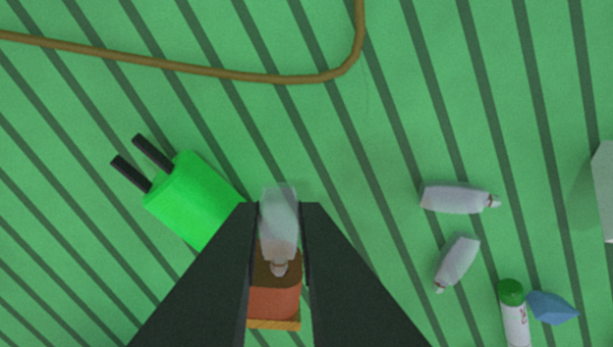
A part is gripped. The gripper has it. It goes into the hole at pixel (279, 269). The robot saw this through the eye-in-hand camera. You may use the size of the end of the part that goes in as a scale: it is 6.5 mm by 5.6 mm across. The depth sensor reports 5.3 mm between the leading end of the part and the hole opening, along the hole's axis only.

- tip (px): [278, 273]
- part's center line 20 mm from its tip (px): [278, 225]
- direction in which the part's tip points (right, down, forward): [0.00, 0.96, 0.30]
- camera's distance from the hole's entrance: 16.0 cm
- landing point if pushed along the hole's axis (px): [277, 284]
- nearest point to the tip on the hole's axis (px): [280, 259]
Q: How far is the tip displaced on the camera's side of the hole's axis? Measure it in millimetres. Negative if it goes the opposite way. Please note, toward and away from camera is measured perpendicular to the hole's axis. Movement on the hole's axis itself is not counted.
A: +7.8
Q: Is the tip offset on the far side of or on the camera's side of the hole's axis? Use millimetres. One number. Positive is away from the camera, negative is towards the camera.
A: -7.8
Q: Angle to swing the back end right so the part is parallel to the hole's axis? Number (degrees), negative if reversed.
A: +5.9
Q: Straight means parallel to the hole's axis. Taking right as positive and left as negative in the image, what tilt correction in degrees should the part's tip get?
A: -5.9°
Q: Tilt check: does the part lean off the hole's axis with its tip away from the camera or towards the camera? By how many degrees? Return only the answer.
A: 8.1° towards
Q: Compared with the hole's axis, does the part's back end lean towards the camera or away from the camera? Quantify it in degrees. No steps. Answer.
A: 8.1° away
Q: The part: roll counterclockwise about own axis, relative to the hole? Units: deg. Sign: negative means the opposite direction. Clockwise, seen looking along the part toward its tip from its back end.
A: +2.2
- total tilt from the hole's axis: 10.0°
